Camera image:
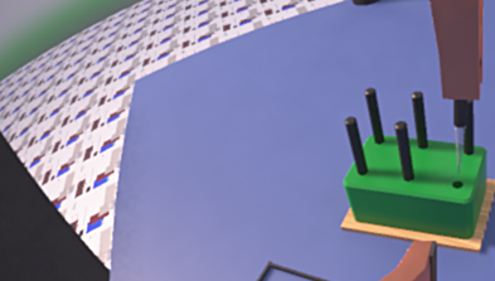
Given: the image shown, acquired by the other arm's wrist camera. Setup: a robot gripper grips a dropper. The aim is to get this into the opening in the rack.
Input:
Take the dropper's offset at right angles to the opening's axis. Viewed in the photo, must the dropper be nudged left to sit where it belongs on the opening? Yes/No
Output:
Yes
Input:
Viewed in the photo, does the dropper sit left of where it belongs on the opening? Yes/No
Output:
No
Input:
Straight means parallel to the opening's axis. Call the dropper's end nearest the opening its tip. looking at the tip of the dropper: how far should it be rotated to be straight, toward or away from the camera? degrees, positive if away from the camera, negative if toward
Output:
+6°
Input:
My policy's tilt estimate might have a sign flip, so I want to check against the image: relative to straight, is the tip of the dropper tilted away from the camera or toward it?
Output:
The tip is tilted toward the camera.
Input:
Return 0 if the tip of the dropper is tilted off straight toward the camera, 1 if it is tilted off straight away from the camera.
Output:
0
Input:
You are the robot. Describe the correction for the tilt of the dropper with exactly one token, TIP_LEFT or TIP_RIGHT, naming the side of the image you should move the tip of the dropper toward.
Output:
TIP_RIGHT
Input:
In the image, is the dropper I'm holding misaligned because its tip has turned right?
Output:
No
